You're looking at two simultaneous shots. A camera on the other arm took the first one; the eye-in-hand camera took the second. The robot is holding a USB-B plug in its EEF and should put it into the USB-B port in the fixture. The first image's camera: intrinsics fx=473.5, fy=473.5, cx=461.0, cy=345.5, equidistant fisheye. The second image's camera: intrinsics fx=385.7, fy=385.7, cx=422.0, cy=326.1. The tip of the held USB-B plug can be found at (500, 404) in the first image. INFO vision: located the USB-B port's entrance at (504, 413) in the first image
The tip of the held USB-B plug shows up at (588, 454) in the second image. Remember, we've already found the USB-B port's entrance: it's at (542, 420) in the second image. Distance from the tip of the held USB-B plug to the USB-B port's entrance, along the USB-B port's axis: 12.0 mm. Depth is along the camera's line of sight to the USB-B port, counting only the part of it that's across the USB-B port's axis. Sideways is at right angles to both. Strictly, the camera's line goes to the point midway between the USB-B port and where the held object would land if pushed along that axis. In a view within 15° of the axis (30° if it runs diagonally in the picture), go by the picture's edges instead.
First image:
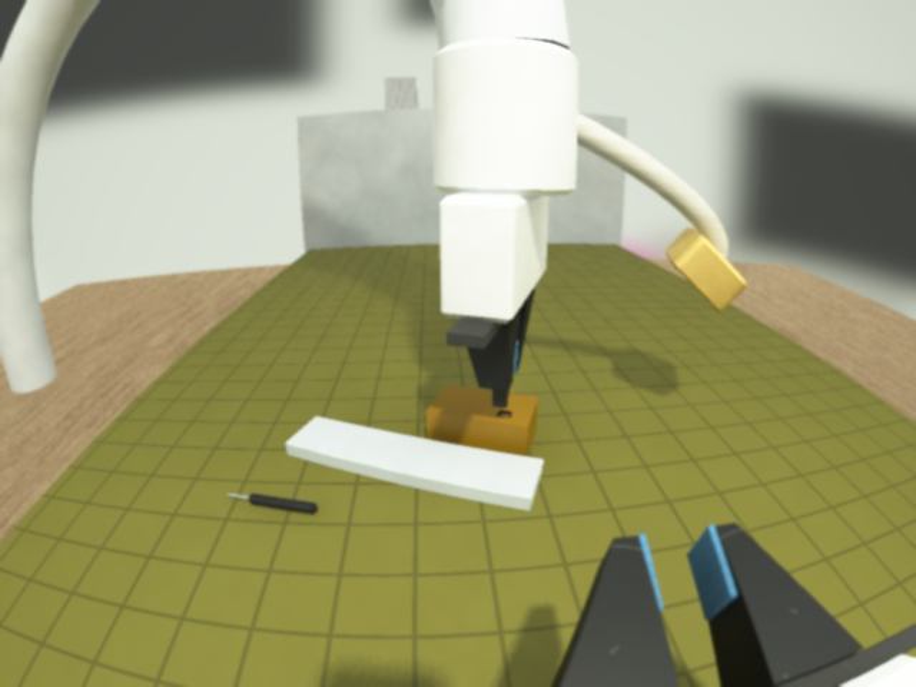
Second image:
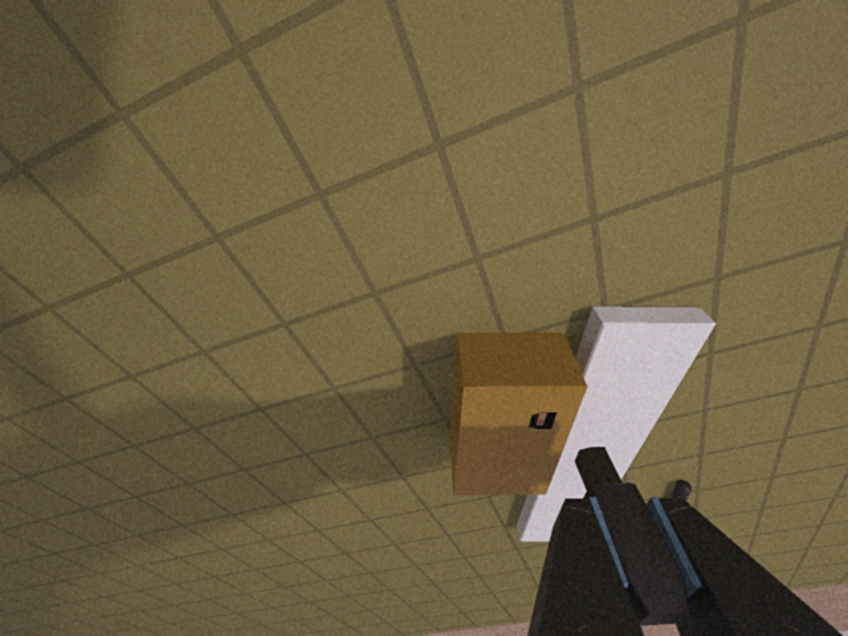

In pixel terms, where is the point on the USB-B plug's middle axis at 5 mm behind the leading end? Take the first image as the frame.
(501, 396)
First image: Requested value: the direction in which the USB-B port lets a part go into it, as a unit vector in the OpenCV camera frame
[0.01, 0.93, 0.37]
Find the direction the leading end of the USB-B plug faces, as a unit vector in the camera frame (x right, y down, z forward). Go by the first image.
[0.02, 0.91, 0.42]
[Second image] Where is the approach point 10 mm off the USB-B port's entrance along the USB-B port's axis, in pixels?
(550, 448)
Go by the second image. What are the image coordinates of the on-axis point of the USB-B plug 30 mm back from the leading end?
(639, 567)
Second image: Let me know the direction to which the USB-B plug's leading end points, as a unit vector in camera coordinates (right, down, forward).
[-0.06, -0.61, 0.79]
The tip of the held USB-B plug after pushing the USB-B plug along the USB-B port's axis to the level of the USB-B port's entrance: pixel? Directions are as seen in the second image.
(575, 421)
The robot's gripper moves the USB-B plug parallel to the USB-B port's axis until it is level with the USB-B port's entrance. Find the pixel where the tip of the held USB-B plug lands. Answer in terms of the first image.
(500, 422)
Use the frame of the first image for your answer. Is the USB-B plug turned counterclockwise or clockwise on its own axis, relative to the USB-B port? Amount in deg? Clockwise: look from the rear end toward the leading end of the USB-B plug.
0°
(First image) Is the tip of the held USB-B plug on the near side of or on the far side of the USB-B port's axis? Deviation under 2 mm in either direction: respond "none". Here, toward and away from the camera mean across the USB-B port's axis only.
near side
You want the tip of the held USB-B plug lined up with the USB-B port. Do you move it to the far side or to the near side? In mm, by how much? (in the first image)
far side, 10 mm
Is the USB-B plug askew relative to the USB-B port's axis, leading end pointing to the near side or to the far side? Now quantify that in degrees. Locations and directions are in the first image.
far side, 3°
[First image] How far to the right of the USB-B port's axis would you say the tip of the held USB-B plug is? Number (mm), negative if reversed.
-2
